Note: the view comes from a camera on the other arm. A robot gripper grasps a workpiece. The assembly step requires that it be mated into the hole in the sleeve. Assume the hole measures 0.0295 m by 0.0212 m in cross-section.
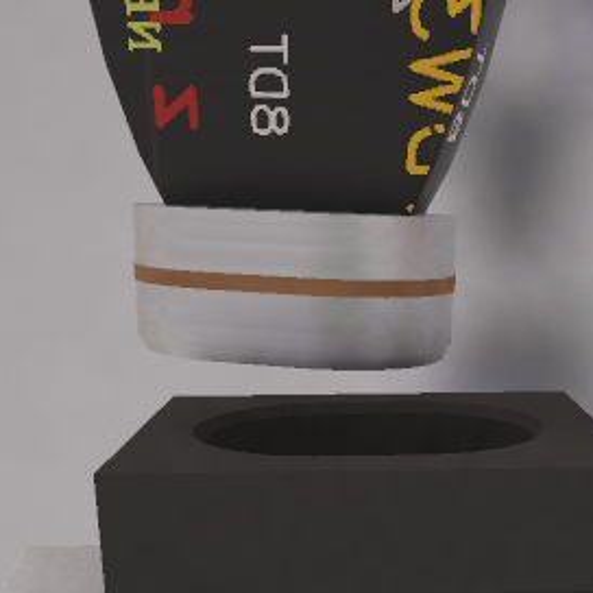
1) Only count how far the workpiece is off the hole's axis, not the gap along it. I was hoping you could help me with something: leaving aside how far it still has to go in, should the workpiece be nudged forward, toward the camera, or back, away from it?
forward
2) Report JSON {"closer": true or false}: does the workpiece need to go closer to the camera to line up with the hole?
{"closer": true}
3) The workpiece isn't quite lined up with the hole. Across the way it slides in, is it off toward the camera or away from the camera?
away
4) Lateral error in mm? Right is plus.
-7 mm
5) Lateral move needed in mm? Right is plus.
7 mm
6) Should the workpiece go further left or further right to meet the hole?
right
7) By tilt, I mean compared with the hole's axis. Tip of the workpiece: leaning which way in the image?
Left
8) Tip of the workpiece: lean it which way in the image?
Right
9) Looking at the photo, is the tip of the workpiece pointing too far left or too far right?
It's pointing too far left.
